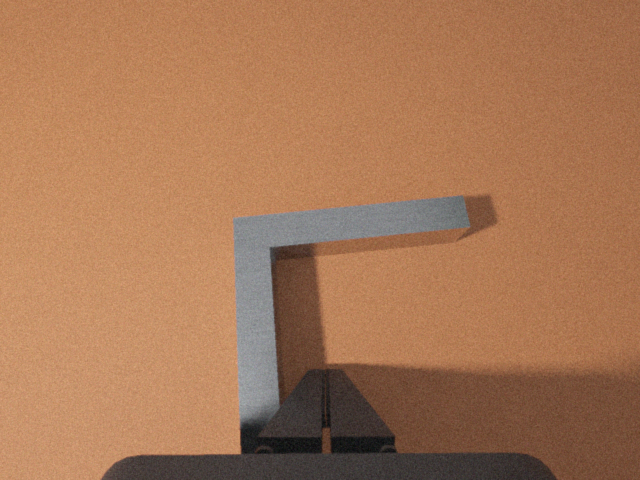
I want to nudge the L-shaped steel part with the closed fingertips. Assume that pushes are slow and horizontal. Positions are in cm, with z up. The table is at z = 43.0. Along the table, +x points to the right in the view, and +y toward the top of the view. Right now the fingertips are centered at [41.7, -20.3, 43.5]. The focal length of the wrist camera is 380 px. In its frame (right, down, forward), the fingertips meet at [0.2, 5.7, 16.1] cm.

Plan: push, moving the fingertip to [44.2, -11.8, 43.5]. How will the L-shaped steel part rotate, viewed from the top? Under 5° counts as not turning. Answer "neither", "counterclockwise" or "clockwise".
counterclockwise

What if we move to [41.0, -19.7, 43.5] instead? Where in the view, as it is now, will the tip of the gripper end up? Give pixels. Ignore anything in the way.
[307, 359]

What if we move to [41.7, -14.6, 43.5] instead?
[324, 246]

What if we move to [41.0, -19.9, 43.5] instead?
[309, 364]
